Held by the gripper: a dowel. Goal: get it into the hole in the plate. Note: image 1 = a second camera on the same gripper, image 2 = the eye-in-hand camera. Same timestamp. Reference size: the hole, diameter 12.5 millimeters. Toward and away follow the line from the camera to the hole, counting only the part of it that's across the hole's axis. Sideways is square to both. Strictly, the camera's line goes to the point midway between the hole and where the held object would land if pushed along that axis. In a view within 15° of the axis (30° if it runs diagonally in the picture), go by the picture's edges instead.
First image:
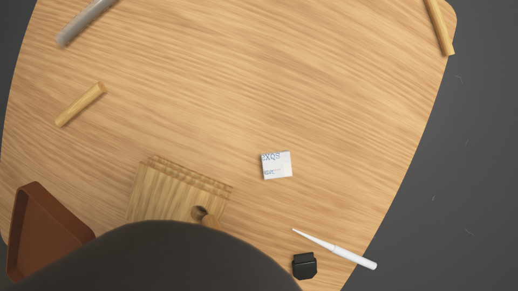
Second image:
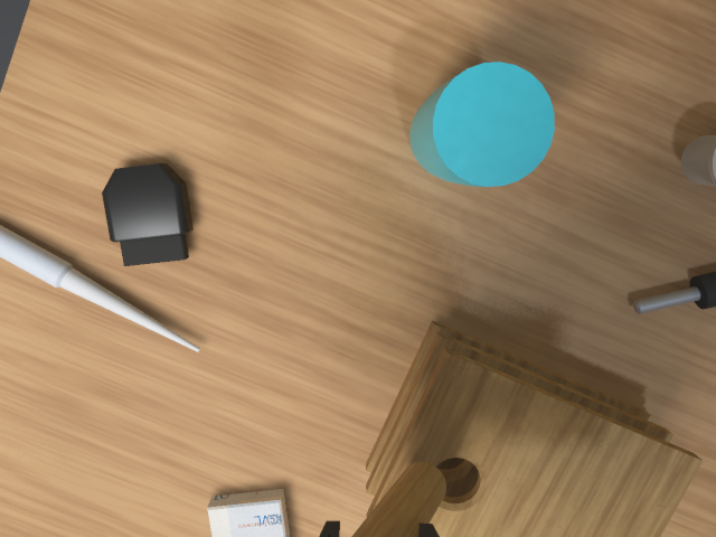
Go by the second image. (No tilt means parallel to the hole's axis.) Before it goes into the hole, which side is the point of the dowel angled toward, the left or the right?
It's angled toward the right.
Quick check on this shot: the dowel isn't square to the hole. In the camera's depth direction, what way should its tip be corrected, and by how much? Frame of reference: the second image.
Toward the camera, 11.1°
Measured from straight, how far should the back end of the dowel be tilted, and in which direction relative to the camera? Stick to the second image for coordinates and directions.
11.1°, away from the camera
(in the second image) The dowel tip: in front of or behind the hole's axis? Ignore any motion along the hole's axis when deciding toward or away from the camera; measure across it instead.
In front
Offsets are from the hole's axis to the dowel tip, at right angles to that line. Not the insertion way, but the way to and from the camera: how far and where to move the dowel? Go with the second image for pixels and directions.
4.6 mm farther from the camera
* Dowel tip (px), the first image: [209, 221]
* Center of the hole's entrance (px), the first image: [198, 214]
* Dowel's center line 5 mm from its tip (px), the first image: [210, 224]
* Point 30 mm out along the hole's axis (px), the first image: [188, 233]
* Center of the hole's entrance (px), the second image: [456, 483]
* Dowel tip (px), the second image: [423, 484]
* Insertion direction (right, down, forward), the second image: [0.00, -0.17, 0.99]
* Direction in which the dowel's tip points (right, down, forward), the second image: [0.34, -0.05, 0.94]
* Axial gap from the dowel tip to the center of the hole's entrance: 5.3 mm
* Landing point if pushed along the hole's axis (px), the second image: [421, 474]
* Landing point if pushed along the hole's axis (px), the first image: [210, 218]
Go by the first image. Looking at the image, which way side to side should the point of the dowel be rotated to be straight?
Right
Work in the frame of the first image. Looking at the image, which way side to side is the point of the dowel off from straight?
Left
